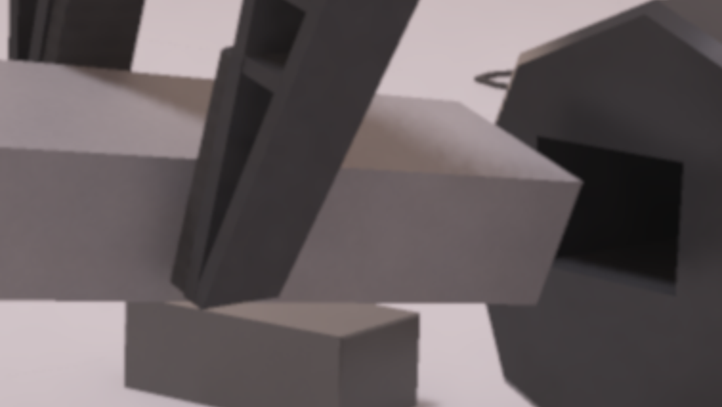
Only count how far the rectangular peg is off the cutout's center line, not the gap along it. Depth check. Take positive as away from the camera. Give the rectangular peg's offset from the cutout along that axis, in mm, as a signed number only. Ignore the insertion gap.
+6.0
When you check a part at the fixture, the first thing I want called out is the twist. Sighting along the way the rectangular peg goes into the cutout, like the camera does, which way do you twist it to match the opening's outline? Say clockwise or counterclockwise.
counterclockwise
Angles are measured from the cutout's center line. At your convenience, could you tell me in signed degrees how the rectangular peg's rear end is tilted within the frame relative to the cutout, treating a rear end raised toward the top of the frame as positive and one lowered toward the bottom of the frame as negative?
+8°
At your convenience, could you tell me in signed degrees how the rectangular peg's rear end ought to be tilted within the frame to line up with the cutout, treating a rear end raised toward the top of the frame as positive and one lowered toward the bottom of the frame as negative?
-8°
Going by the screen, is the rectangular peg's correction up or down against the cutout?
The correction is down on the screen.
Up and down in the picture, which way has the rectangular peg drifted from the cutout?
Up
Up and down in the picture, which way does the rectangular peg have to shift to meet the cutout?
Down
